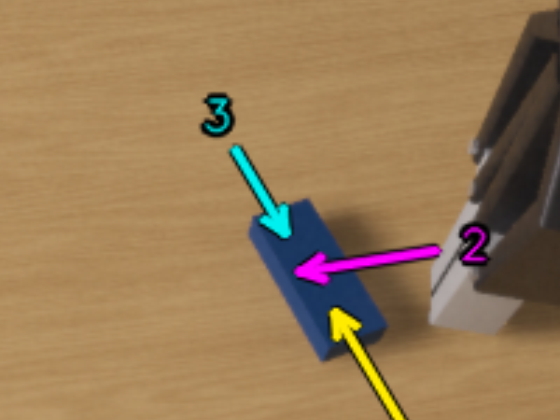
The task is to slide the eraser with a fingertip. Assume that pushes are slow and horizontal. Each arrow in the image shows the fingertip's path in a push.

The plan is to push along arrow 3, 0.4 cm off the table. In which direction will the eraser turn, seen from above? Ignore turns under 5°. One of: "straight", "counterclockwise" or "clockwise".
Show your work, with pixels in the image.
The push goes from (235, 150) to (285, 232).
In the image, it goes mostly down.
The center of mass is at (314, 278).
The push's line passes through the center of mass.
Pushing down, through the center of mass, slides it with almost no turn.
Answer: straight
